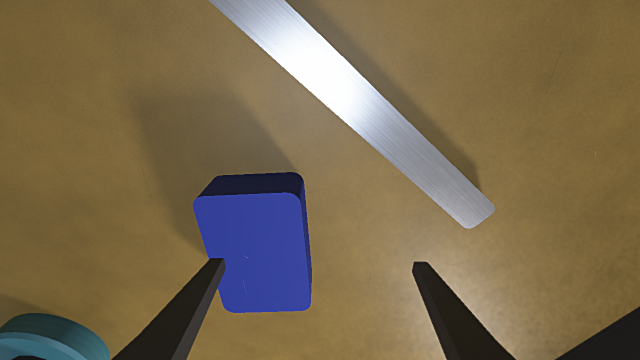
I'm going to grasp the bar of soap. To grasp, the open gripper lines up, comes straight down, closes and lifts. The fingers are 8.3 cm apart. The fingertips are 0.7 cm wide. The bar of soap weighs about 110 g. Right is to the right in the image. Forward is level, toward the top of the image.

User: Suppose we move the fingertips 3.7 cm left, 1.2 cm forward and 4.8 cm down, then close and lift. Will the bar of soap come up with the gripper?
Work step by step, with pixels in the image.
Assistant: Open fingertips: (186, 188) and (327, 190)
Their height above the table: 1.2 cm
Way in: clear.
The fingers overlap it by 1.5 cm from their tips.
Width at the pads: 5.8 cm
Once gripped, the pads press on it about 5° from head-on.
Weight: about 110 g
Center of mass: (262, 245), 4.2 cm horizontally from the middle of where it's gripped
The pads can hold that.
Answer: Yes.
